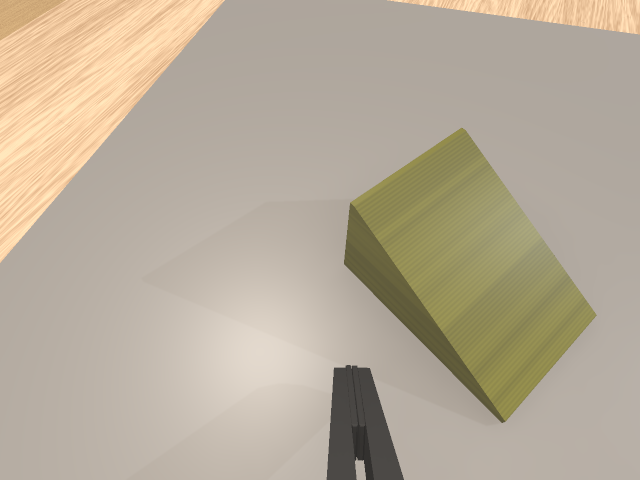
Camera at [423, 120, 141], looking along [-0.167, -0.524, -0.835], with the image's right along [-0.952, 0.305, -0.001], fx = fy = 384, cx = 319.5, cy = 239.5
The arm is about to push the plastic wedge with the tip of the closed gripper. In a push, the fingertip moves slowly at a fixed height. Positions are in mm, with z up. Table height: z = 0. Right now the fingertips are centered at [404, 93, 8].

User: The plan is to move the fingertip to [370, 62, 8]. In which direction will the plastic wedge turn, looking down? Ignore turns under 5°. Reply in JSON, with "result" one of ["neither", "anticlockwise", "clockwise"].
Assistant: {"result": "clockwise"}
